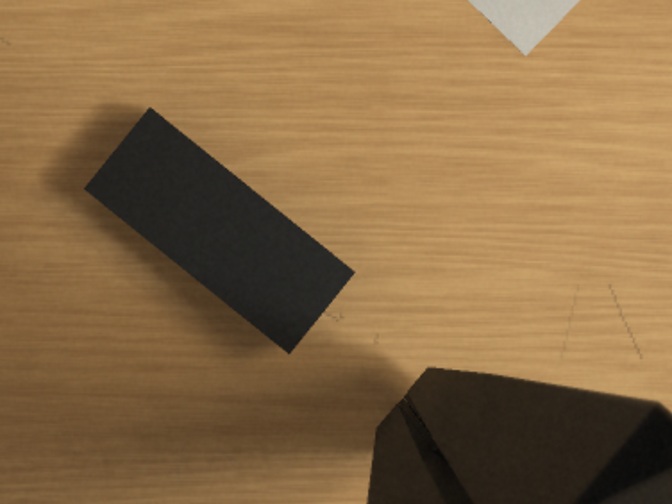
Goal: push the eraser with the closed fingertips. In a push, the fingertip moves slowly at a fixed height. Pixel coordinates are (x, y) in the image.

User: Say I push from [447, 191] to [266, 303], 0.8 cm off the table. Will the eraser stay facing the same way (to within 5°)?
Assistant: No
